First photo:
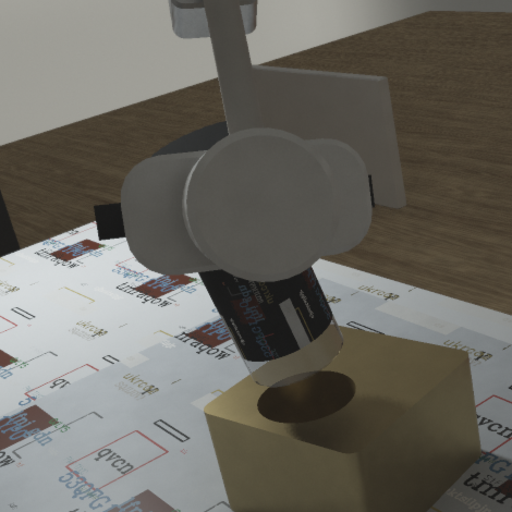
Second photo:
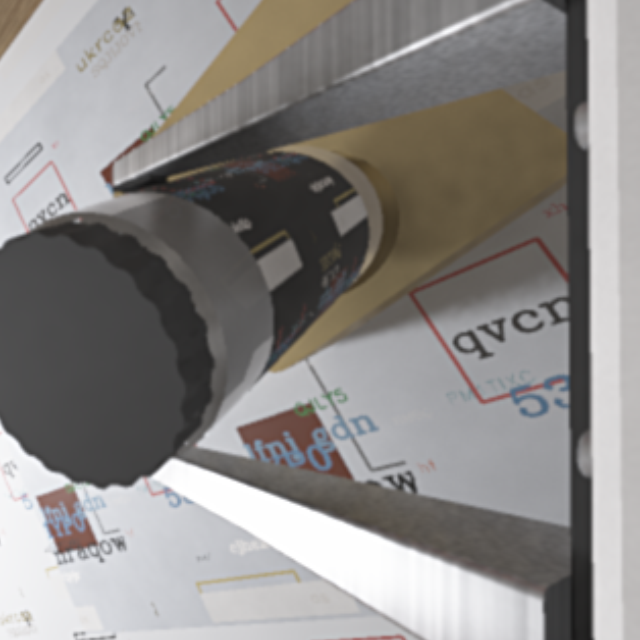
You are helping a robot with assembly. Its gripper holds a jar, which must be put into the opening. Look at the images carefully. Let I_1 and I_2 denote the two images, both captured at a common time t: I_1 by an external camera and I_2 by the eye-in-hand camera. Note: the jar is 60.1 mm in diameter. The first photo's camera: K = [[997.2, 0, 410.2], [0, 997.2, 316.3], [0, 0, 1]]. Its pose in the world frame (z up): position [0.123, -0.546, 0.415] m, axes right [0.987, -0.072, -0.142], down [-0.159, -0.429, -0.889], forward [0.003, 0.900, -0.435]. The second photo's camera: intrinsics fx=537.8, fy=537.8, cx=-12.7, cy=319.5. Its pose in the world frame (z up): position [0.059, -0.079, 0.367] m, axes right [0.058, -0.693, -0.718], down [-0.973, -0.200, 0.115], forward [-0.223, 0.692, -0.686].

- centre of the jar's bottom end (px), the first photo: [298, 358]
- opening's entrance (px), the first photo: [306, 395]
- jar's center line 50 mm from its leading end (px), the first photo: [265, 289]
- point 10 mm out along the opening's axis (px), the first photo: [303, 381]
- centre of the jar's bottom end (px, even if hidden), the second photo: [288, 226]
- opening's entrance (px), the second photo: [307, 227]
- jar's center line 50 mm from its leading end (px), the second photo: [235, 258]
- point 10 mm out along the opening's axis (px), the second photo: [300, 227]
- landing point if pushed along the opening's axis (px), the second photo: [309, 227]
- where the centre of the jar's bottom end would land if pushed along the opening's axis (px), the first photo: [306, 396]
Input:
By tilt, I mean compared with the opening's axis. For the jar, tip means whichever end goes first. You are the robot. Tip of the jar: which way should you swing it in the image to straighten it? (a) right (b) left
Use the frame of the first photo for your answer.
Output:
b
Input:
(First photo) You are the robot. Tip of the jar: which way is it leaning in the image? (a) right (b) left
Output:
a
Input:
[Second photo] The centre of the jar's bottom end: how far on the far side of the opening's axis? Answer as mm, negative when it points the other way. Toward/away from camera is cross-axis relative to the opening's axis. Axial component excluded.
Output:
-0.5
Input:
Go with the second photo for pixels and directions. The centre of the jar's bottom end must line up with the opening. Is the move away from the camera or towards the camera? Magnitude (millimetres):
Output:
away, 0.5 mm
